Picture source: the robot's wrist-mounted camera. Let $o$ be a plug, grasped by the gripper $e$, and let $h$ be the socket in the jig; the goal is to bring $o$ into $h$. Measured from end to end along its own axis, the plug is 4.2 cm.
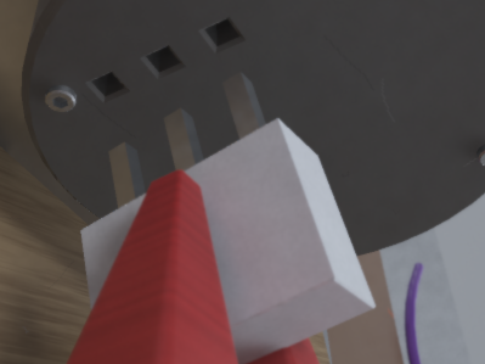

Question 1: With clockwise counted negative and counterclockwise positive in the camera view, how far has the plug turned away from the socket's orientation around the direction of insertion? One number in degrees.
+4°

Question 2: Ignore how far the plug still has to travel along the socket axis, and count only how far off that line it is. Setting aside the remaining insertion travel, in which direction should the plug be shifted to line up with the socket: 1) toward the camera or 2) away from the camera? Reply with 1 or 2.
1

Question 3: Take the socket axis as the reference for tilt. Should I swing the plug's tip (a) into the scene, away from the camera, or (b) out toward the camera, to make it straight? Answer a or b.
a

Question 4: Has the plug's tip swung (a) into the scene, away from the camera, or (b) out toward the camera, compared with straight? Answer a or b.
b

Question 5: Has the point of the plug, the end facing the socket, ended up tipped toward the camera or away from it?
Toward the camera

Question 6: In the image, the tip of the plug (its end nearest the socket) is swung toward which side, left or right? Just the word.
left

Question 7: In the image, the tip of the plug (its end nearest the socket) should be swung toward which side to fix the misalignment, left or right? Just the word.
right

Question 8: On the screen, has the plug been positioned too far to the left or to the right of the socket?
It has been positioned too far to the right.

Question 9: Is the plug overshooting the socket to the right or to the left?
right

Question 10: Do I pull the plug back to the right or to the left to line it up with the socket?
left
